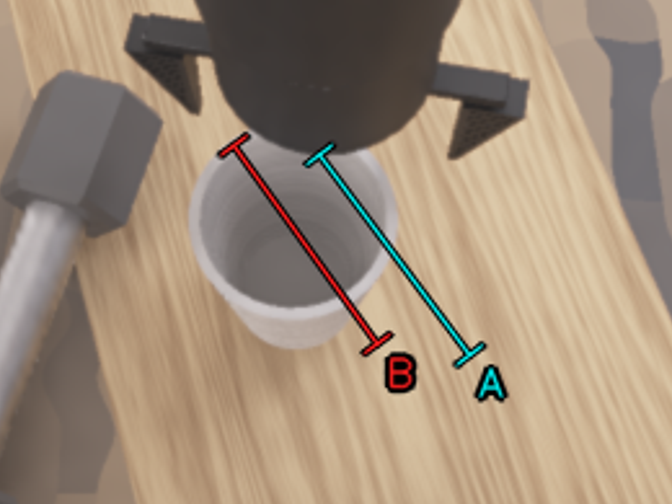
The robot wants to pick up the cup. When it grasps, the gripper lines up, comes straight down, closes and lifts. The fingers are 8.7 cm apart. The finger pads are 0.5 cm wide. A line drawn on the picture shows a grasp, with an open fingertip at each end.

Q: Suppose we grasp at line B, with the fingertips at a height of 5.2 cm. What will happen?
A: It's held firmly, and lifts cleanly.
